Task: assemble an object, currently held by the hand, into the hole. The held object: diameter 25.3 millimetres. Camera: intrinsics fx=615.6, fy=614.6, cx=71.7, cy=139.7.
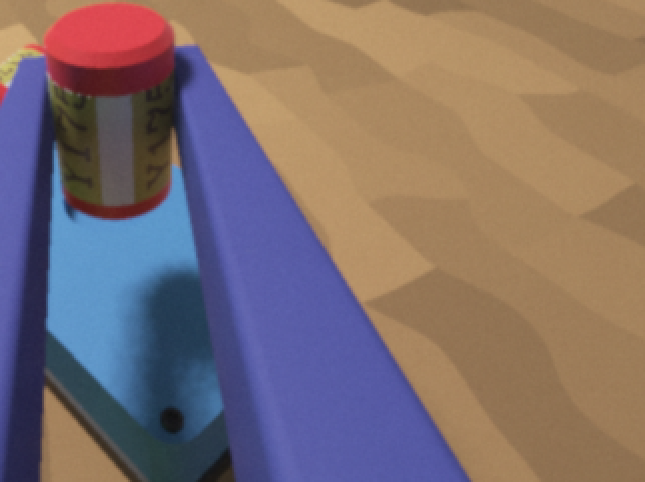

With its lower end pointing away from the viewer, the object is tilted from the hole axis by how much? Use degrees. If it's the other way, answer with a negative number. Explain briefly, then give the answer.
Lower end at (116, 188)
30 mm back along its center line: (110, 75)
If it were straight, that would be at (109, 80)
The difference has a component of 5.1 px away from the viewer
At about 2.78 px/mm, that's 5.1 / 2.78 = 1.8 mm
Its top leans asin(1.8 / 30) = 3° that way, so its lower end points toward the viewer
Answer: -3

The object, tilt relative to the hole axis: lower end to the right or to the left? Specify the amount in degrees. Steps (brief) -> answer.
Lower end at (116, 188)
30 mm back along its center line: (110, 75)
If it were straight, that would be at (109, 80)
The difference has a component of 2.0 px to the right
At about 4.99 px/mm, that's 2.0 / 4.99 = 0.4 mm
Its top leans asin(0.4 / 30) = 1° that way, so its lower end points to the left
Answer: Left, 1°

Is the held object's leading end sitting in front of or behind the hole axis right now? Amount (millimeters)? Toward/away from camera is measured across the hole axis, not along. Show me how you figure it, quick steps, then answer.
Lower end at (116, 188), hole at (107, 198)
Gap along the axis ≈ 33.1 mm
Pushed straight in, it lands at (122, 278)
Its miss has a component of 79.8 px toward the viewer
Scale that way ≈ 2.67 px/mm
Offset = 79.8 / 2.67 = 29.9 mm
Answer: In front, 29.9 mm
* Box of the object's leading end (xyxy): [70, 160, 162, 220]
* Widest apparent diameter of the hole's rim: 89 px
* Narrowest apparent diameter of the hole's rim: 63 px
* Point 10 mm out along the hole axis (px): (105, 174)
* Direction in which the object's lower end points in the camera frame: [0.08, 0.81, 0.59]
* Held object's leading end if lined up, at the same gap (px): (100, 111)
